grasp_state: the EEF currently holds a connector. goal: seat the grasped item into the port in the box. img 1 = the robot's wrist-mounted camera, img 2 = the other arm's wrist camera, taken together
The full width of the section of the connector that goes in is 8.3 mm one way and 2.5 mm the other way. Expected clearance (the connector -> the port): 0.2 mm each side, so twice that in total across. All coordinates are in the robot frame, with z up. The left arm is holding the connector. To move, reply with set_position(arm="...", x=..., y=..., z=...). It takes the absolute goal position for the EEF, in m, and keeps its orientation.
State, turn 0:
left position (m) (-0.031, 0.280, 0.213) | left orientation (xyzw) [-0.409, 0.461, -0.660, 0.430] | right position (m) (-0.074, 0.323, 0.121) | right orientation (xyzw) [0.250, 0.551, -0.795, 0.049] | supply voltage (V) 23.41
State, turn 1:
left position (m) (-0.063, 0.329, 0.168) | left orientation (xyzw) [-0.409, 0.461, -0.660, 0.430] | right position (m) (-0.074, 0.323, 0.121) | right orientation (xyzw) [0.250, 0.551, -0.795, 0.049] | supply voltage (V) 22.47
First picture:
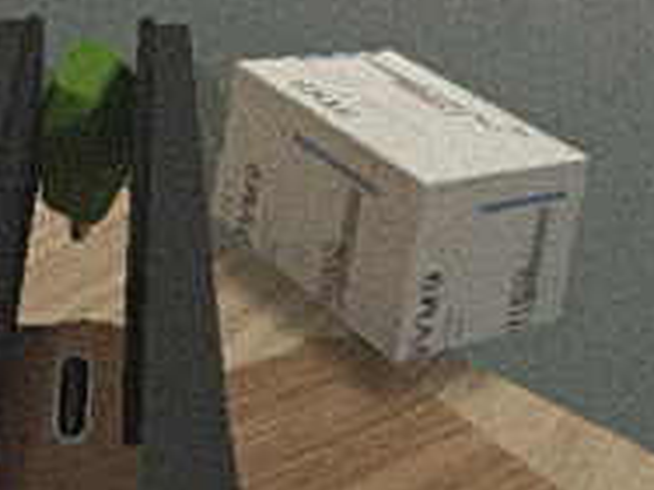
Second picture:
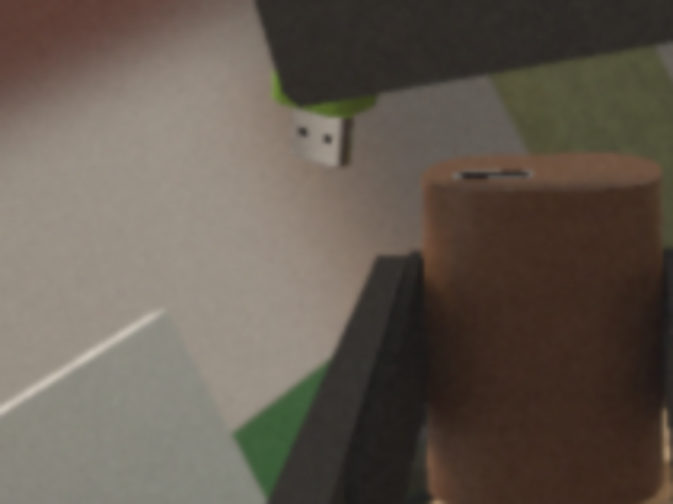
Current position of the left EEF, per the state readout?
(-0.063, 0.329, 0.168)

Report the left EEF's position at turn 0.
(-0.031, 0.280, 0.213)
